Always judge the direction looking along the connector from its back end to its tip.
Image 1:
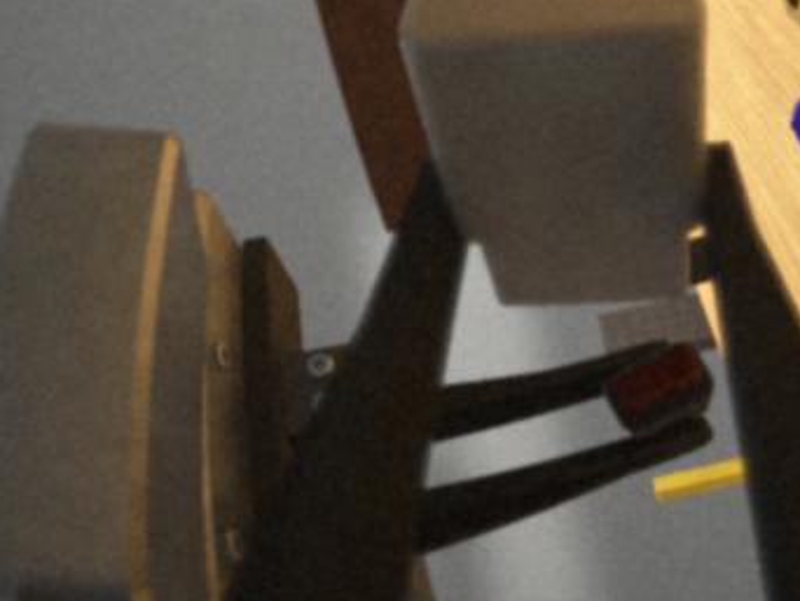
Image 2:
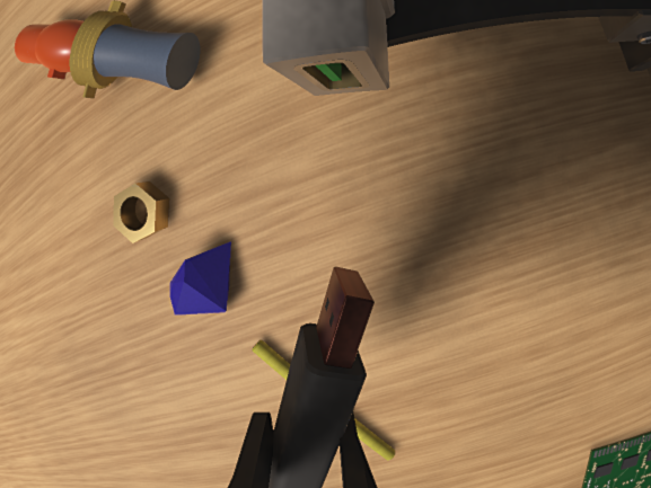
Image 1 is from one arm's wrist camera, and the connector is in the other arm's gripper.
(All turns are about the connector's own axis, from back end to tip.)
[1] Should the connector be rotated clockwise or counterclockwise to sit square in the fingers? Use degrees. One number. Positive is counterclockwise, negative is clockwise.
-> 6
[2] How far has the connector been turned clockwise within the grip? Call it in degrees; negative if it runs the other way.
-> 6
